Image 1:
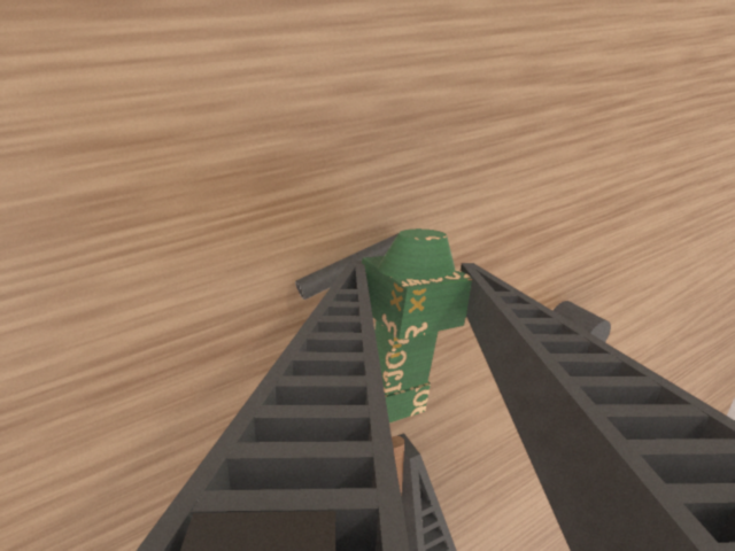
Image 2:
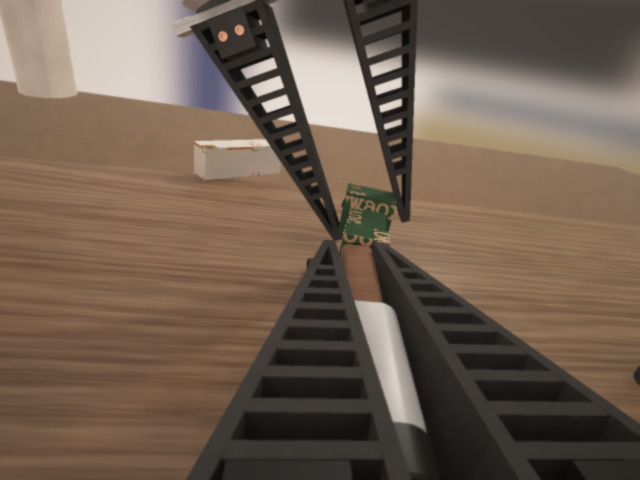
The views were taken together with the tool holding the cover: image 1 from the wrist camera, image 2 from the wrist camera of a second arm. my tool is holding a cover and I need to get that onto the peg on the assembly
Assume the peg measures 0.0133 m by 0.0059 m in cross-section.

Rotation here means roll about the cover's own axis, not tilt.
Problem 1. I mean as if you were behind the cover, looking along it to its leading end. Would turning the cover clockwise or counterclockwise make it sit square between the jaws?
Clockwise
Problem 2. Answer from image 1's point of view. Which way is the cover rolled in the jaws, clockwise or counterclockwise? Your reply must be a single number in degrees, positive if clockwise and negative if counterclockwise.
-28
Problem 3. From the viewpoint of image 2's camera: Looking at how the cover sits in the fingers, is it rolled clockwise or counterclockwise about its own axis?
Clockwise
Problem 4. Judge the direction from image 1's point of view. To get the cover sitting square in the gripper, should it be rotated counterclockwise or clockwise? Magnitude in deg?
Clockwise, 28°
